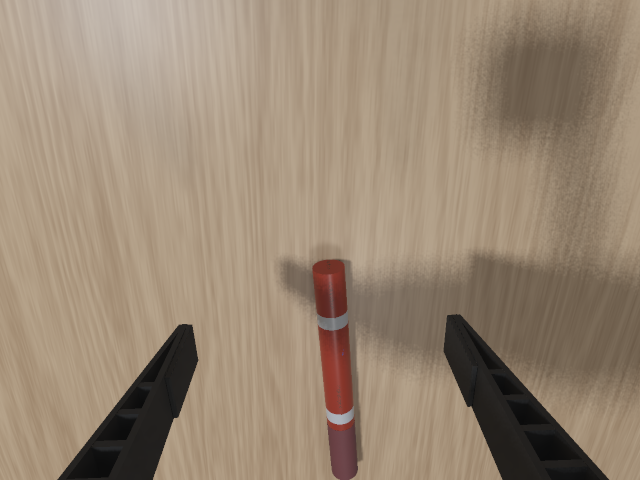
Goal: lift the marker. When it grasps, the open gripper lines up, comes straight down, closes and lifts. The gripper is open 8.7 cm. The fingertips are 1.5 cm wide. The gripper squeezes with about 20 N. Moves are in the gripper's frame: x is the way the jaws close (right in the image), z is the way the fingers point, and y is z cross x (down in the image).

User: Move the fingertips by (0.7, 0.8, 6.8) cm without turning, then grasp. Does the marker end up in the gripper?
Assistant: Yes.
